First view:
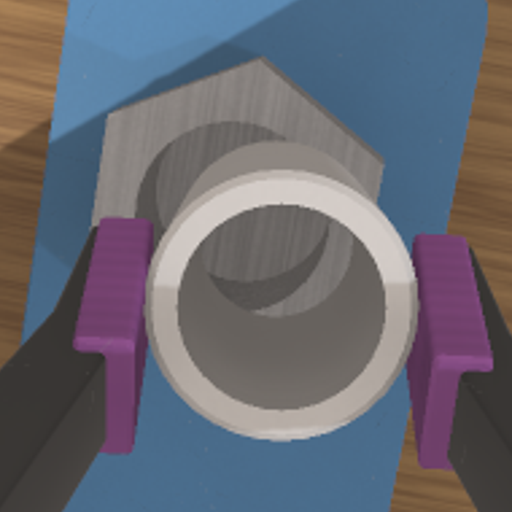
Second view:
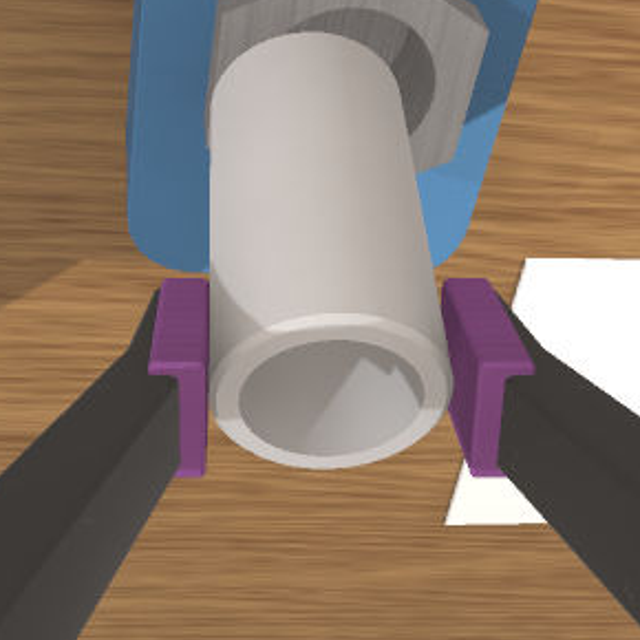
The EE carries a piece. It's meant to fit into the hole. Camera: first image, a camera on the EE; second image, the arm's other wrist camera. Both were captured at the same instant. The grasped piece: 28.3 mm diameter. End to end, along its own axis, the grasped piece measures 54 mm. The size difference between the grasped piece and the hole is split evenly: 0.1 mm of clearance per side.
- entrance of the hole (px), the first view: [232, 218]
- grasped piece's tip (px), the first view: [276, 241]
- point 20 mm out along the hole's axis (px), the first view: [217, 246]
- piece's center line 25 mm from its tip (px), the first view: [278, 267]
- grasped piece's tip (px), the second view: [305, 112]
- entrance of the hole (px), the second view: [344, 91]
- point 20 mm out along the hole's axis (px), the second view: [365, 166]
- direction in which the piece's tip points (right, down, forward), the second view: [-0.01, -0.71, 0.71]
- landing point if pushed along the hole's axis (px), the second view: [299, 85]
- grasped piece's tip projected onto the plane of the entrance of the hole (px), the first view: [279, 231]

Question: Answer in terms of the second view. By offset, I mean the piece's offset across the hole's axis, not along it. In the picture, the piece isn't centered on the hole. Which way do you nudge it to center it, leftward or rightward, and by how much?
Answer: Rightward, 6.5 mm

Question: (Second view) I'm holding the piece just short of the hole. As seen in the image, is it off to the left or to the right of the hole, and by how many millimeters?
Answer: To the left, 6.5 mm

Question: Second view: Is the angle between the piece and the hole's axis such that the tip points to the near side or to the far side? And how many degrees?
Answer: near side, 3°

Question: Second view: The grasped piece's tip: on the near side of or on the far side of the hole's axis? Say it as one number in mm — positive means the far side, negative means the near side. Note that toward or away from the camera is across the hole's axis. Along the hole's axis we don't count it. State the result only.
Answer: -3.2

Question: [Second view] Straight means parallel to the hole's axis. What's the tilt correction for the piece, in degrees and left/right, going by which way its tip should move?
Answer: 5° left
